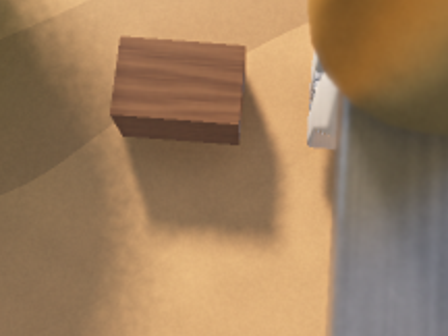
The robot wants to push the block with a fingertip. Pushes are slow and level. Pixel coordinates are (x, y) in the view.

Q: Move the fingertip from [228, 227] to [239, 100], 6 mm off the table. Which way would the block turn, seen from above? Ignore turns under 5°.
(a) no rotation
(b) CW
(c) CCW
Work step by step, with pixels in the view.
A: In the view, it goes mostly up.
The center of mass is at [181, 92]. Projected to the push's height, it's at [182, 96].
The push's line passes right of the center of mass.
Pushing up, right of the center of mass, turns it counterclockwise.
Answer: c
